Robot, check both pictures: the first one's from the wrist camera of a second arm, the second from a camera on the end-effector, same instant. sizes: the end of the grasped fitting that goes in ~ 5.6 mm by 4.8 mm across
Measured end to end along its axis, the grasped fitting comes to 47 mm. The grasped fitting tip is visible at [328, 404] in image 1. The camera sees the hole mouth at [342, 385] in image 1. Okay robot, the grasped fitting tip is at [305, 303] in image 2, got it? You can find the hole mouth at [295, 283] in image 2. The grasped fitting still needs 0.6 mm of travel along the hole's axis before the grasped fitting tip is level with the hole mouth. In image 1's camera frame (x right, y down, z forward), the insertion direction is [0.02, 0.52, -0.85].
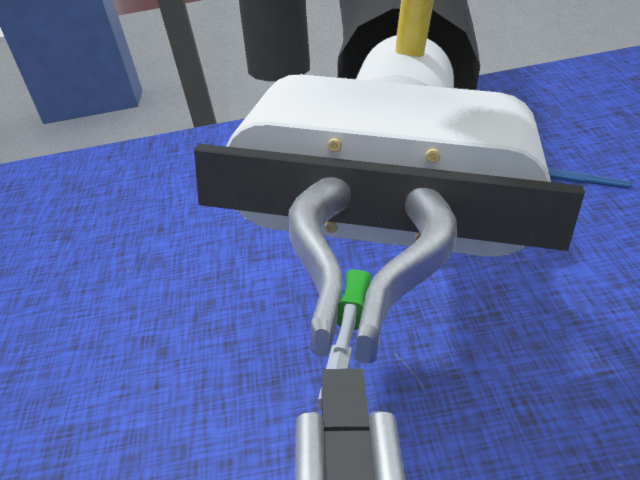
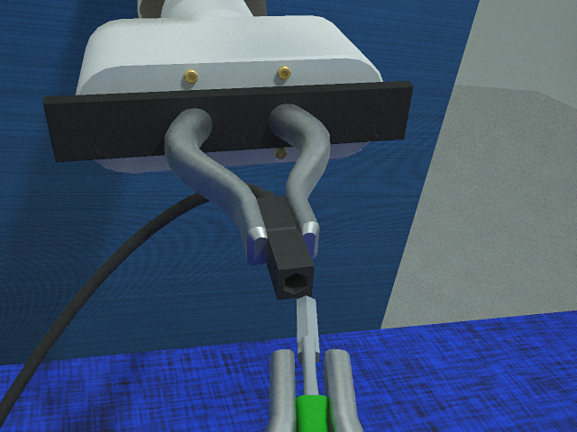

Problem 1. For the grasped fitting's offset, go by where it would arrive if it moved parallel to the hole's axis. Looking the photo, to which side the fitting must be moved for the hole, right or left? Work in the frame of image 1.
Right
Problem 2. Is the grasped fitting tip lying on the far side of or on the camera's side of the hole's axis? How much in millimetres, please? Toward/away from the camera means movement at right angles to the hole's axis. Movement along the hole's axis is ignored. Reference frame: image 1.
6 mm to the far side
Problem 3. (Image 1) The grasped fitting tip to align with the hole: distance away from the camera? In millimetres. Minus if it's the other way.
-6
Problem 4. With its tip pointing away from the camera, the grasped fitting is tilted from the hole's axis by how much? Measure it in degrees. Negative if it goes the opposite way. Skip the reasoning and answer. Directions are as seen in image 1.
0
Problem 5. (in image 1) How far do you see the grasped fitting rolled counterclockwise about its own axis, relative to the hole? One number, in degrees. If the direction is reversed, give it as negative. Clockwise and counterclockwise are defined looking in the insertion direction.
2
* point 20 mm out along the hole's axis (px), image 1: [338, 326]
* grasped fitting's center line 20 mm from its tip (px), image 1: [342, 345]
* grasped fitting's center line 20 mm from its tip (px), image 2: [309, 364]
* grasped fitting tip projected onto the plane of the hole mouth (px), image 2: [305, 301]
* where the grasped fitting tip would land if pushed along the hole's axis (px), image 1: [328, 407]
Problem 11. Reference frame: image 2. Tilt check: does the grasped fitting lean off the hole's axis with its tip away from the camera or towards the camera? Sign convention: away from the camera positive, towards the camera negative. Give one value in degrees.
4
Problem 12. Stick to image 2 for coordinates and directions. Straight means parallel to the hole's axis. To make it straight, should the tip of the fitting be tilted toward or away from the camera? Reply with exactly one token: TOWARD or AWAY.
TOWARD
